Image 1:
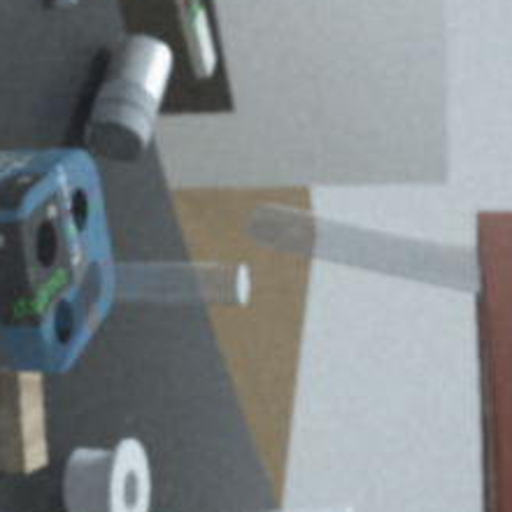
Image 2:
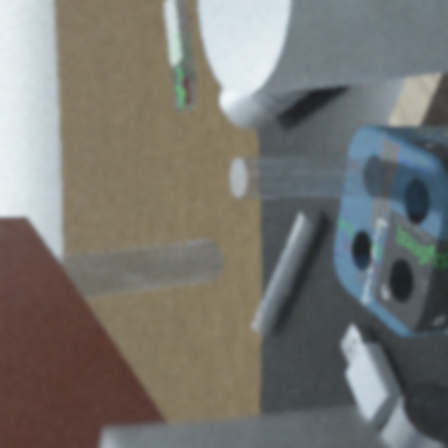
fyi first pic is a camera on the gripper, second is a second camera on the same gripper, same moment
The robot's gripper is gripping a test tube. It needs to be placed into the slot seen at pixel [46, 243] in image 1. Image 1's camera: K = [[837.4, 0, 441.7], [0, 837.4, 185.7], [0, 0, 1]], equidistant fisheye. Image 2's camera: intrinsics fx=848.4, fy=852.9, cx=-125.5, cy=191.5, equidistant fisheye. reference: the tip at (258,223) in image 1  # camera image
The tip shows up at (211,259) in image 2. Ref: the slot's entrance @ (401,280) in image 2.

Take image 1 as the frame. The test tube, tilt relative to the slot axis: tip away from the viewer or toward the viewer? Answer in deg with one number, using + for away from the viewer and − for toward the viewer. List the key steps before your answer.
If it were straight, the test tube would be seen about 77° from end-on
It's seen about 61° from end-on
Its tail end leans 77 - 61 = 16° toward the viewer, so its tip points away from the viewer
Answer: 16
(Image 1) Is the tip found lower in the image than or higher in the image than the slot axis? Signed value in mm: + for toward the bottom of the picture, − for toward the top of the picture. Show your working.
Tip at (258,223), slot at (46,243)
Gap along the axis ≈ 45.2 mm
Pushed straight in, it lands at (72,223)
Its miss has a component of 20.1 px toward the top of the picture
Scale that way ≈ 4.47 px/mm
Offset = 20.1 / 4.47 = 4.5 mm
Answer: -4.5
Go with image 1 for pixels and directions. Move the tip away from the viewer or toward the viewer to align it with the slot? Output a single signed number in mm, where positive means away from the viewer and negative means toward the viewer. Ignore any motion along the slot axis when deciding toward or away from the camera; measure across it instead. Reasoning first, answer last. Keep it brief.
Image 1: tip at (258,223), slot at (46,243)
Image 2: tip at (211,259), slot at (401,280)
Let g be the gap along the axis, d the offset away from image 1's camera, and s the offset downward in image 1
s ≈ -4.5 mm
In image 1 it looks 46.3 mm out along the axis: 0.89 g + 0.46 d + 0.01 s = 46.3
In image 2 it looks -7.3 mm across the axis (down is positive): -0.76 d - 0.65 s = -7.3
Solving: g = 45.1 mm, d = 13.5 mm
Answer: -13.5
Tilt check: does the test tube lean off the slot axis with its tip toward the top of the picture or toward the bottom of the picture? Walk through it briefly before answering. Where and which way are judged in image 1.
Tip at (258,223)
30 mm back along its center line: (383,250)
If it were straight, that would be at (394,221)
The difference has a component of 28.6 px toward the bottom of the picture
At about 4.74 px/mm, that's 28.6 / 4.74 = 6.0 mm
Its tail end leans asin(6.0 / 30) = 12° that way, so its tip points toward the top of the picture
Answer: Up
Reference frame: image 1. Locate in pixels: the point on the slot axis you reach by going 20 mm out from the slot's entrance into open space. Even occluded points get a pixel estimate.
(129,244)
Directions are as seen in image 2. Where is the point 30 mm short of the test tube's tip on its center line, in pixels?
(107,273)
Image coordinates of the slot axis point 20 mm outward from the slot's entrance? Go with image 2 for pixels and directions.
(331,285)
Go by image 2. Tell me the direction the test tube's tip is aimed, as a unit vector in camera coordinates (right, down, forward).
[0.94, -0.05, 0.34]
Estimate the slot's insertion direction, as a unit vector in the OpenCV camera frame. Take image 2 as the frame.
[1.00, -0.01, 0.00]
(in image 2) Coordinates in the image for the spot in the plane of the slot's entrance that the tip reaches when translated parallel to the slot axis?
(373,252)
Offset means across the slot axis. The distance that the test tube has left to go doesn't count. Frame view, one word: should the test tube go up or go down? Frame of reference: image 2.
down
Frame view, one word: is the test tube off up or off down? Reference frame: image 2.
up
